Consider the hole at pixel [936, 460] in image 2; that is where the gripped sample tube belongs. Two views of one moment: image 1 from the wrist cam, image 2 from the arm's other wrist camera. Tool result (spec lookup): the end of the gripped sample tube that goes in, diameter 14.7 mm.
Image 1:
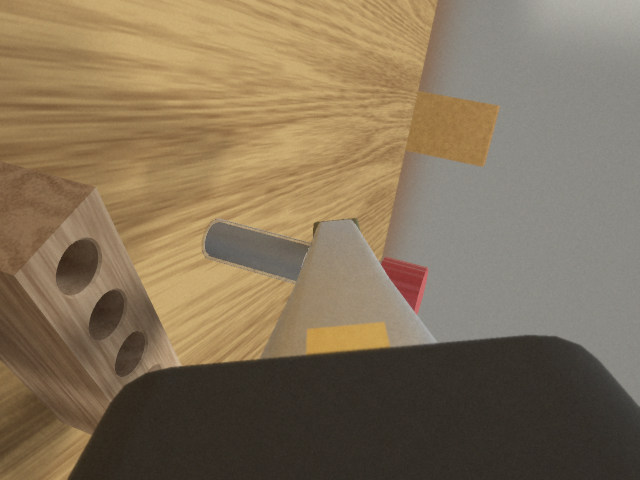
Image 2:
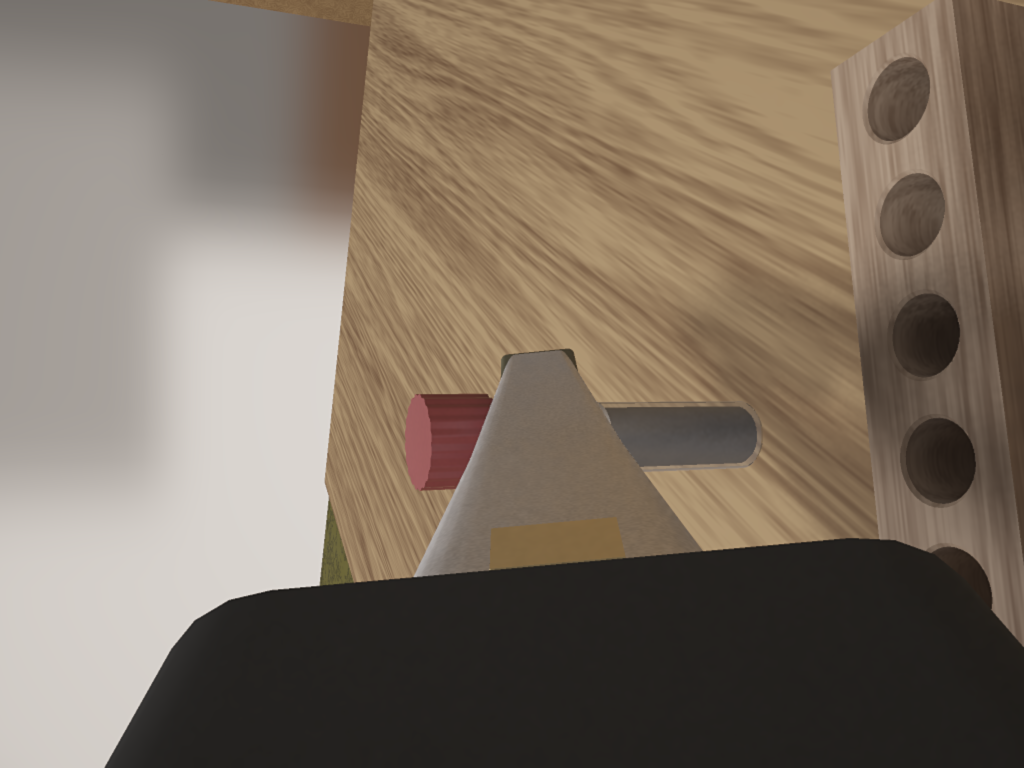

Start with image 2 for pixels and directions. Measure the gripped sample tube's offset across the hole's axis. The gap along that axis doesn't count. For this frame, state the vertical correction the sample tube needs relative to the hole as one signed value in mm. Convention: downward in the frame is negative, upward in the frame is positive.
-6 mm
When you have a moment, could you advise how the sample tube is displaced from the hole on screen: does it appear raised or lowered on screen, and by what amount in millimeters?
Raised, 6 mm
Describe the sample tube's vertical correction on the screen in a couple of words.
Move it down
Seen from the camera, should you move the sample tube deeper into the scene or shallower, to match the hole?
Shallower
